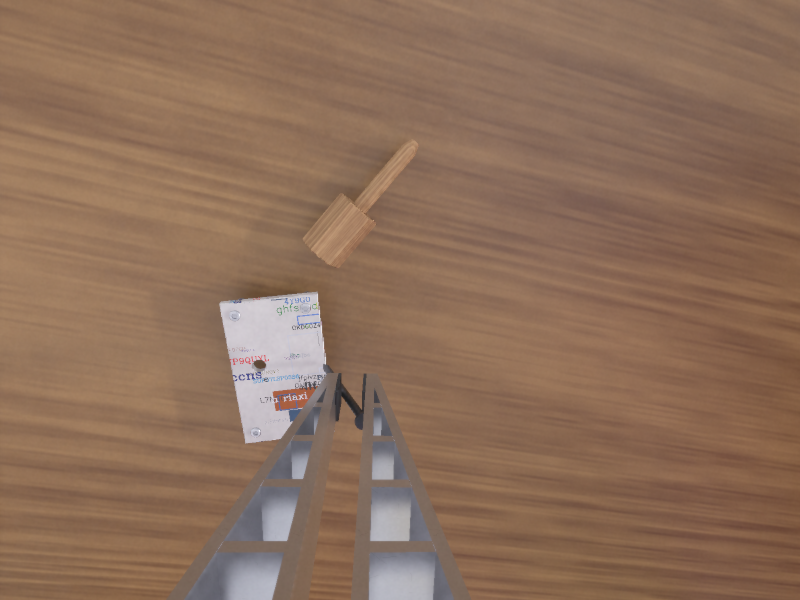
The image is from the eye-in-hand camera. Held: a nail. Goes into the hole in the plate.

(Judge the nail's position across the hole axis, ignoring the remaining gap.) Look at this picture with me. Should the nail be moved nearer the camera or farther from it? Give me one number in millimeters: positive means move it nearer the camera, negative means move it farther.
-6.5 mm
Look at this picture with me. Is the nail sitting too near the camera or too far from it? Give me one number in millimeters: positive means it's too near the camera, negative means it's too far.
+6.5 mm
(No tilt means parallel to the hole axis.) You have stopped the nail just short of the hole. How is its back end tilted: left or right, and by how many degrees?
Right, 17°
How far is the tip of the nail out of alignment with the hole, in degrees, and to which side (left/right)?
17 degrees, left
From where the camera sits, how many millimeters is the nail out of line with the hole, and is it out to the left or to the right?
26.6 mm, to the right
